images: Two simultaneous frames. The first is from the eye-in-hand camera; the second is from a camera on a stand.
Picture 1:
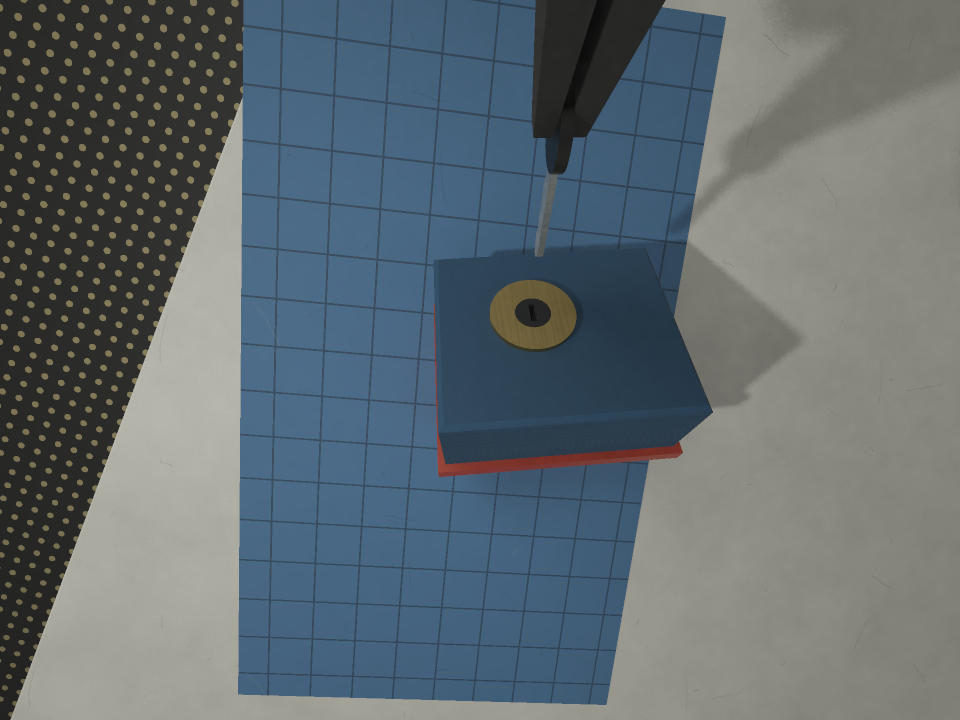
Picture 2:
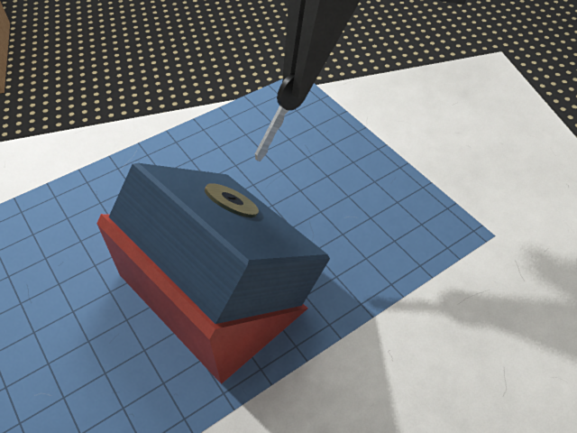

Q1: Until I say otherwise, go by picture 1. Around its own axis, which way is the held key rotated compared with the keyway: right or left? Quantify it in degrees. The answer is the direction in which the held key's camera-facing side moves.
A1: Left, 3 degrees
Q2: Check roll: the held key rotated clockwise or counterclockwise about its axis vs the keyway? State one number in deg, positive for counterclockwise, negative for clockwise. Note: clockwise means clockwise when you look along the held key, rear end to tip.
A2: -3
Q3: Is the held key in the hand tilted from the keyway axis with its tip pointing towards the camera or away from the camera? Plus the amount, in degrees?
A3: 0 degrees
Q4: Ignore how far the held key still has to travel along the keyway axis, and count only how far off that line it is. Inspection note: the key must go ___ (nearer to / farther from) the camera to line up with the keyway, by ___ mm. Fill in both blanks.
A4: Nearer to, 5 mm
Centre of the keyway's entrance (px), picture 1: [532, 312]
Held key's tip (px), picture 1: [538, 254]
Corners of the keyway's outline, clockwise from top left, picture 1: [528, 304], [534, 304], [537, 320], [531, 321]
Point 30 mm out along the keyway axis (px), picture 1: [543, 252]
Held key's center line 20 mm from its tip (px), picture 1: [546, 202]
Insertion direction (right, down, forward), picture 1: [0.00, 0.53, 0.85]
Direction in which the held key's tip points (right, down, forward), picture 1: [0.00, 0.53, 0.85]
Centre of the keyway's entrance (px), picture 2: [232, 198]
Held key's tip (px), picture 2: [257, 160]
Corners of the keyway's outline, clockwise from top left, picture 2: [226, 197], [235, 197], [238, 200], [229, 199]
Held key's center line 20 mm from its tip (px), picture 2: [274, 127]
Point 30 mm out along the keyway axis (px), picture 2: [257, 151]
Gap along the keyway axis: 25 mm
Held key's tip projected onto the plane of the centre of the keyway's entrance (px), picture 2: [237, 198]
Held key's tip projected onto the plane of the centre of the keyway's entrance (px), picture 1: [530, 302]
